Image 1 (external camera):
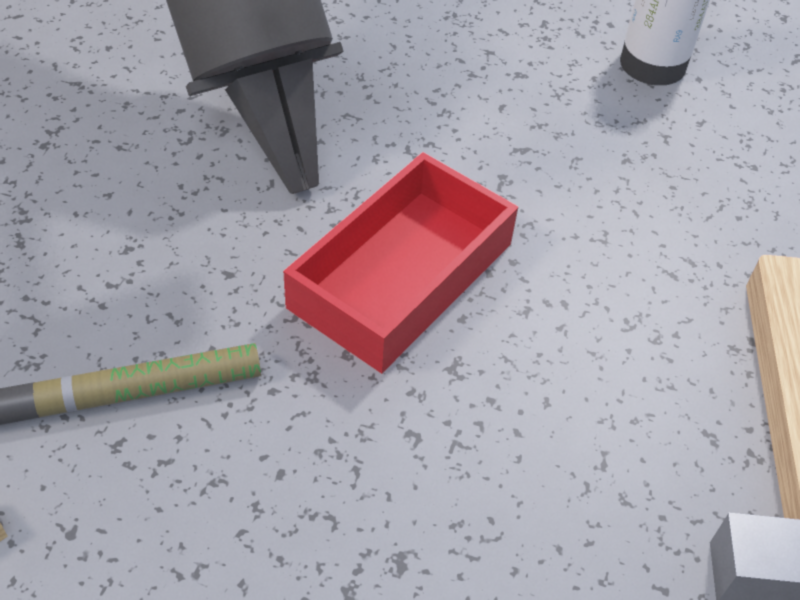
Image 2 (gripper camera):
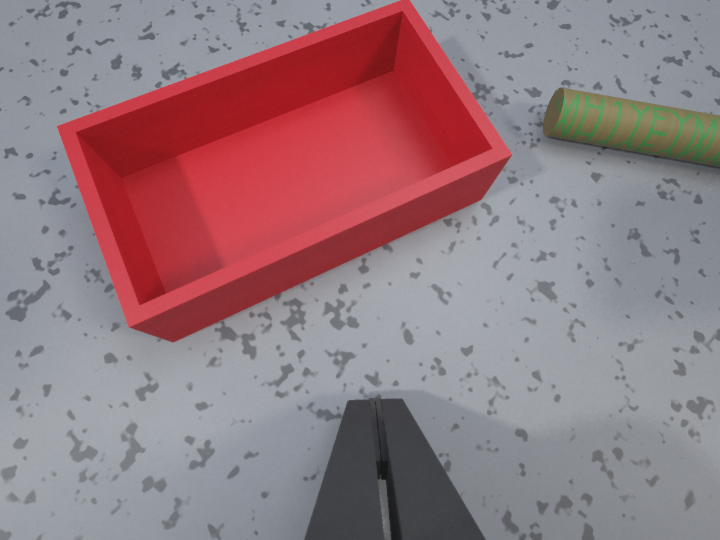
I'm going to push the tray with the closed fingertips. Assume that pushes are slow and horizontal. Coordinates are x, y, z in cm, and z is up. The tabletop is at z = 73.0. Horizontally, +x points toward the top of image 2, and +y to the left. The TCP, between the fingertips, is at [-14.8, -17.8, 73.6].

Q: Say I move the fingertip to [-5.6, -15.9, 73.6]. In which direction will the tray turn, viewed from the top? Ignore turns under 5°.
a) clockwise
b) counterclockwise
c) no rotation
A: b

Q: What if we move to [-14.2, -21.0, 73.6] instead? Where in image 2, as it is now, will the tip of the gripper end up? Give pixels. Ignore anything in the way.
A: [484, 383]
